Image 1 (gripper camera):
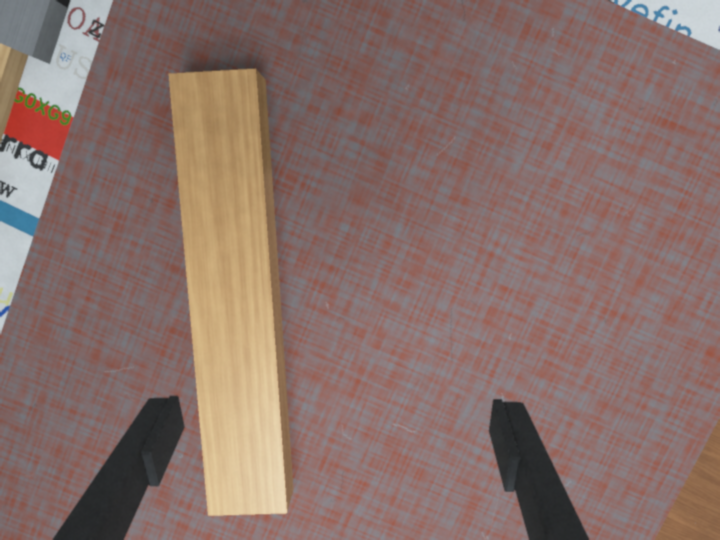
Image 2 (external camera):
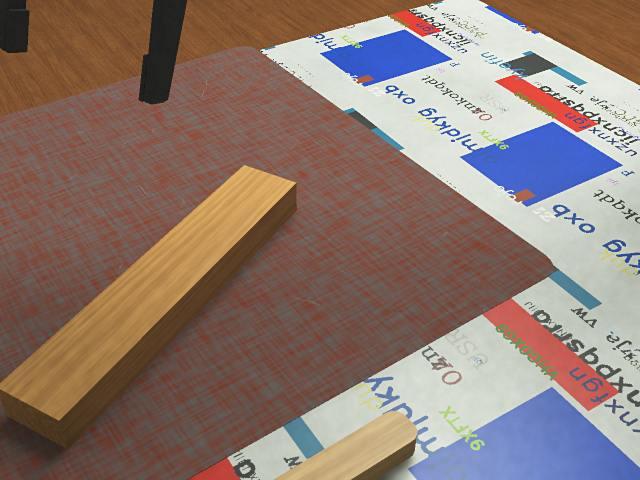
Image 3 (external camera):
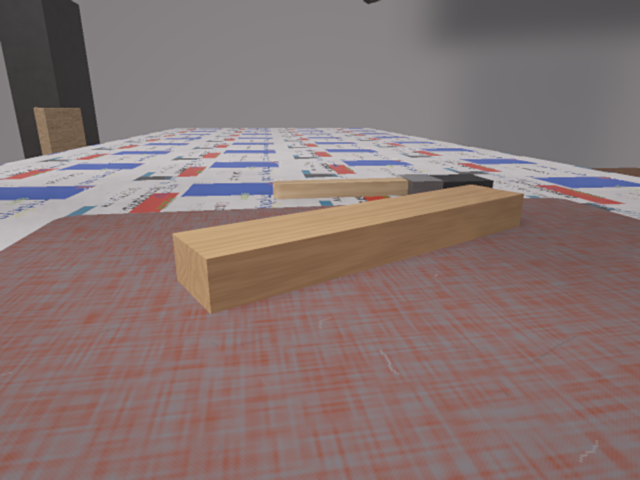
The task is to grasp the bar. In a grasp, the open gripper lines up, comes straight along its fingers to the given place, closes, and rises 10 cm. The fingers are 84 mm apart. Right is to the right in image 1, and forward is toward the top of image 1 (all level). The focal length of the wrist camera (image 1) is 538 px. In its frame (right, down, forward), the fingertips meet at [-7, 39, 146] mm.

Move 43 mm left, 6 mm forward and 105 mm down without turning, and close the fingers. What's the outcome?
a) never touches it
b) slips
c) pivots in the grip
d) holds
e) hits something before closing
d

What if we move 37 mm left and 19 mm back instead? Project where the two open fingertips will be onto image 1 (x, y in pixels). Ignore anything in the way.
[54, 474] and [353, 479]

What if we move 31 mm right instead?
[296, 411] and [607, 415]
